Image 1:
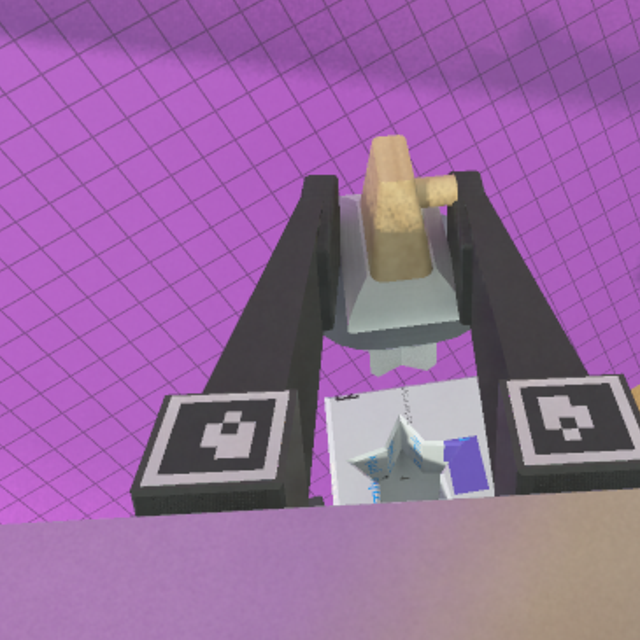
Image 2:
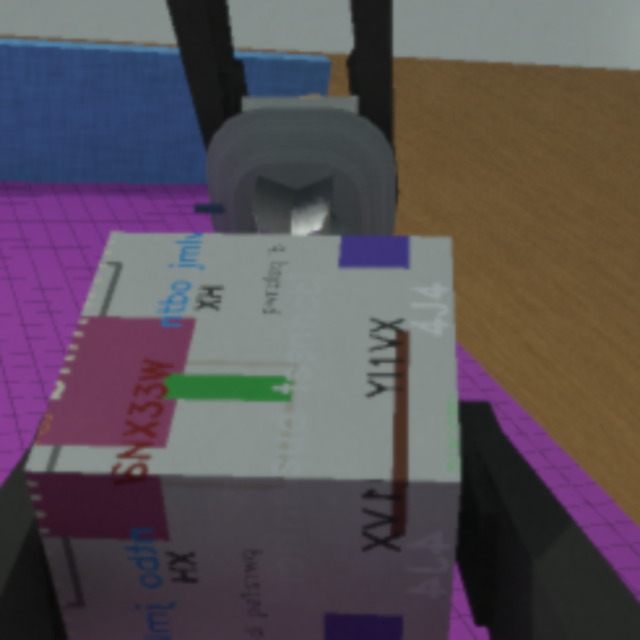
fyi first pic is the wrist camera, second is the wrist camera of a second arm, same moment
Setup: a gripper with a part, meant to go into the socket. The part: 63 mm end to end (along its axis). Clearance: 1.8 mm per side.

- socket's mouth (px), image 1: (408, 468)
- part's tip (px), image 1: (398, 346)
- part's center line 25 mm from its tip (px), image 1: (396, 282)
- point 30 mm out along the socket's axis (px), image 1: (407, 412)
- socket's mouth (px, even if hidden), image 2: (274, 403)
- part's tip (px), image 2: (291, 264)
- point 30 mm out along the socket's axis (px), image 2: (288, 301)
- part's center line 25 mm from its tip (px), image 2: (300, 203)
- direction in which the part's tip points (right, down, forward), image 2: [-0.06, 0.65, -0.75]
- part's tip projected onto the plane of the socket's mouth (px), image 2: (268, 428)
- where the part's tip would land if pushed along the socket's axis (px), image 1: (401, 452)

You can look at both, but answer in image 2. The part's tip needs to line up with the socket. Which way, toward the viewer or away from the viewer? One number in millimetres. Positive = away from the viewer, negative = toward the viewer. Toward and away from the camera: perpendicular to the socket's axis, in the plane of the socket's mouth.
-6.0
